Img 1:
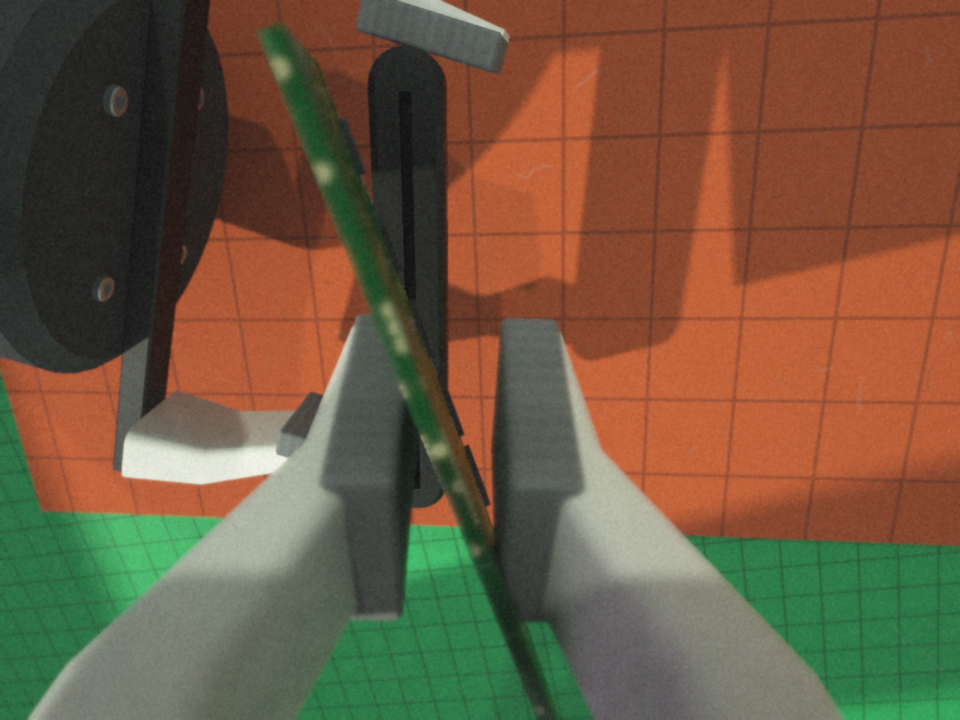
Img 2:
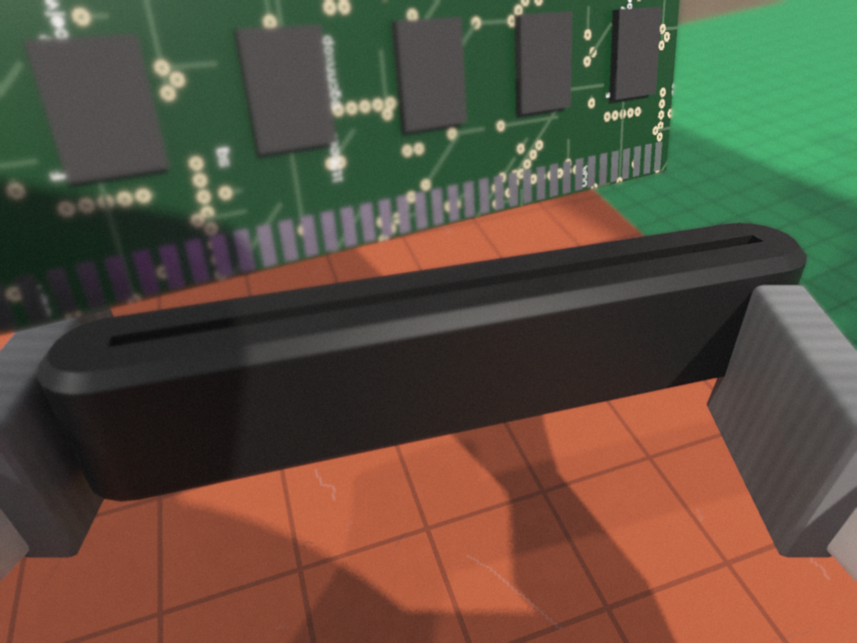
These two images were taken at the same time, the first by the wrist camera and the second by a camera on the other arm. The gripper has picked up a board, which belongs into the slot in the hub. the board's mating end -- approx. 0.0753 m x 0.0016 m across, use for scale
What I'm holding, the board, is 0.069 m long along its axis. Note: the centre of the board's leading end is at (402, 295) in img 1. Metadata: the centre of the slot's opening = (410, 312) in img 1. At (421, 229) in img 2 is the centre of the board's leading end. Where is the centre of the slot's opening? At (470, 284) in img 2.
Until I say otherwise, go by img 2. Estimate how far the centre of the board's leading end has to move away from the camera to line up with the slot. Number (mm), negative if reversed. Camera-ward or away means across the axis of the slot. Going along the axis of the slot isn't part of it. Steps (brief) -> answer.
Img 2: leading end at (421, 229), slot at (470, 284)
Img 1: leading end at (402, 295), slot at (410, 312)
Let g be the gap along the axis, d the offset away from img 2's camera, and s the offset to the right in img 2
s ≈ -5.2 mm
In img 2 it looks 5.5 mm out along the axis: 0.87 g + 0.49 d + 0.02 s = 5.5
In img 1 it looks -2.2 mm across the axis (right is positive): 1.0 d - 0.02 s = -2.2
Solving: g = 7.7 mm, d = -2.3 mm
Answer: +2.3

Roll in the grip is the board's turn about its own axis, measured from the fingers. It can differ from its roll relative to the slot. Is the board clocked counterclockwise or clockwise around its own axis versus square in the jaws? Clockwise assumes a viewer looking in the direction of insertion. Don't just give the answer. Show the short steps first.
Across its leading end, its midline runs from (14, 329) to (653, 172)
Square in the fingers, that would run from (39, 282) to (731, 187)
So it's rolled about 20° counterclockwise
Answer: counterclockwise

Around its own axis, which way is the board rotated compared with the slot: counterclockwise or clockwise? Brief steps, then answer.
Across its leading end, its midline runs from (14, 329) to (653, 172)
Matched to the slot, that would run from (36, 285) to (725, 185)
So it's rolled about 18° counterclockwise
Answer: counterclockwise

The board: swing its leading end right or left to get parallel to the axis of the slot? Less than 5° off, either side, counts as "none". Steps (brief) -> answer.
Leading end at (421, 229)
20 mm back along its center line: (402, 11)
If it were straight, that would be at (413, 11)
The difference has a component of 12.4 px left
At about 11.49 px/mm, that's 12.4 / 11.49 = 1.1 mm
Its back end leans asin(1.1 / 20) = 3° that way, so its leading end points right
Answer: none

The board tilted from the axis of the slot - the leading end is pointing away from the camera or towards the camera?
towards

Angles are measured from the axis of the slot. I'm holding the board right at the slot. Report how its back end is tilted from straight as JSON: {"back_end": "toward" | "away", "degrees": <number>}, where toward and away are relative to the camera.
{"back_end": "away", "degrees": 9}

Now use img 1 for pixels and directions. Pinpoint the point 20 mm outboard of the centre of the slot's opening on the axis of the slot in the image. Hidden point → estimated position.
(400, 351)

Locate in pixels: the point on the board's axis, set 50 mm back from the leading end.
(440, 426)

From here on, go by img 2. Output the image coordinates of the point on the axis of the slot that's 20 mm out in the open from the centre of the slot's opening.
(472, 99)

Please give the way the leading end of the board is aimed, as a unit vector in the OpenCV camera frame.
[0.08, 0.91, 0.40]

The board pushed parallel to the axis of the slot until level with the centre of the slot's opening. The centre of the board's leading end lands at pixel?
(423, 295)

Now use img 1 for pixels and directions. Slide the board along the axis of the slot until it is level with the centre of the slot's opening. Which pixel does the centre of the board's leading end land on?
(405, 282)

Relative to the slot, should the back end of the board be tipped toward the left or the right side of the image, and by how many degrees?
Toward the left side, 9 degrees

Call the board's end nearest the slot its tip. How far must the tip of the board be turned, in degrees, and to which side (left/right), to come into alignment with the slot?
9 degrees, right

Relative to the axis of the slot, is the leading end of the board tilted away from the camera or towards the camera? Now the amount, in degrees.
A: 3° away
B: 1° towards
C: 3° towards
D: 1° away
A

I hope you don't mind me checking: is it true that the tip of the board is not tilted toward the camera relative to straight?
Yes
